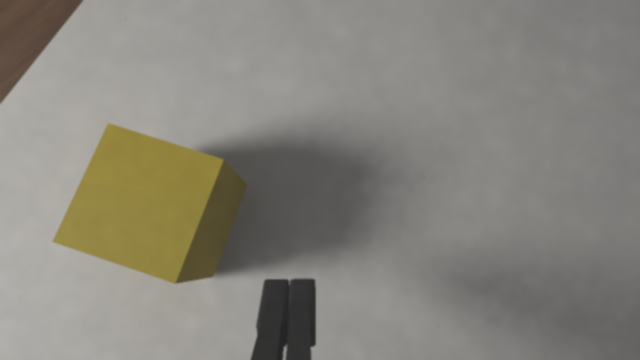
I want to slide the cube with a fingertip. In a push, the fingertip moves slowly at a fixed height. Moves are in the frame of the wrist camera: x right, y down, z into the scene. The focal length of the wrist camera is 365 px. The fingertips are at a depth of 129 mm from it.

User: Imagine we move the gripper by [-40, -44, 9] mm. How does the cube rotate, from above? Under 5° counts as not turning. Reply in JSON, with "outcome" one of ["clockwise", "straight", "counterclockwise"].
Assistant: {"outcome": "counterclockwise"}
